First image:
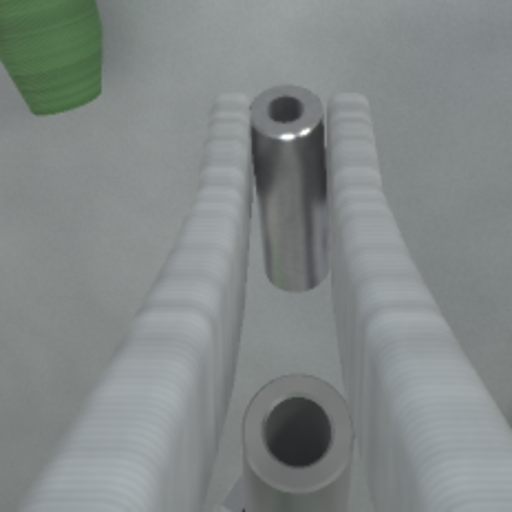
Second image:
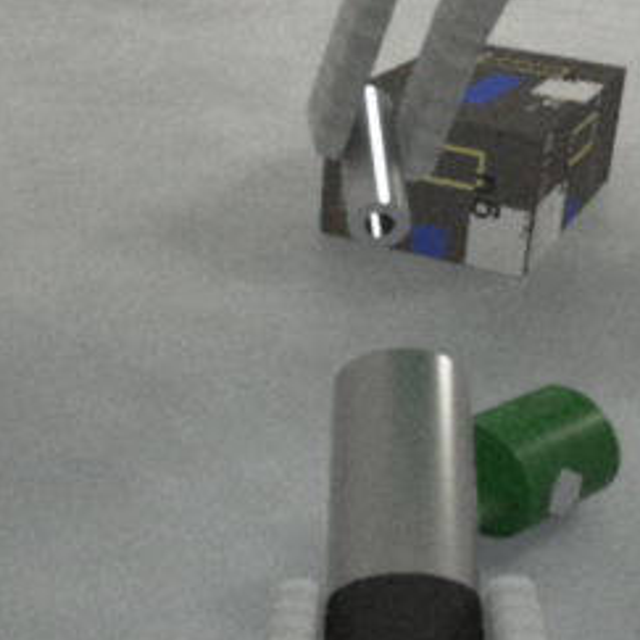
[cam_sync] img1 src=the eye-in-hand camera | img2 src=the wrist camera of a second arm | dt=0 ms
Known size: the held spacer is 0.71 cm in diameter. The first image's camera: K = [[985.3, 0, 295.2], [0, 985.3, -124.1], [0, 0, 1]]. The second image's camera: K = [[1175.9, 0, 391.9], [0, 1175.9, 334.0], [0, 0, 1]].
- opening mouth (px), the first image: (298, 429)
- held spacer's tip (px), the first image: (297, 263)
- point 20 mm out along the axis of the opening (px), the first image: (299, 340)
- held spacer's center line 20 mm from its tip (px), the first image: (286, 124)
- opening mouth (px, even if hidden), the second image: (401, 387)
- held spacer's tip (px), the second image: (379, 224)
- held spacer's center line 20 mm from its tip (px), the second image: (365, 118)
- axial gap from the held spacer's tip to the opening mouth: 26.1 mm
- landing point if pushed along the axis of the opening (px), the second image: (379, 414)
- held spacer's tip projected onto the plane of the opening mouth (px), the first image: (295, 385)

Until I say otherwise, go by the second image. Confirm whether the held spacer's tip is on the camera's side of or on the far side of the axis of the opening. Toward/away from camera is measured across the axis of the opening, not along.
far side

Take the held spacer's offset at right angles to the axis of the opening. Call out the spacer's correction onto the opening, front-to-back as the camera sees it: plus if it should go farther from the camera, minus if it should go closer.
-4.6 mm

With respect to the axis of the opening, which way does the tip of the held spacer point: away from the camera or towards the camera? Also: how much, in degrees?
towards, 4.3°

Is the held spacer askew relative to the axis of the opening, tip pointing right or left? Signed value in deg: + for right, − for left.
5.2

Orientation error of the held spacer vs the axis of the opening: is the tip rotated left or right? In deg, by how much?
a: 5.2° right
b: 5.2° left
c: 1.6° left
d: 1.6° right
a
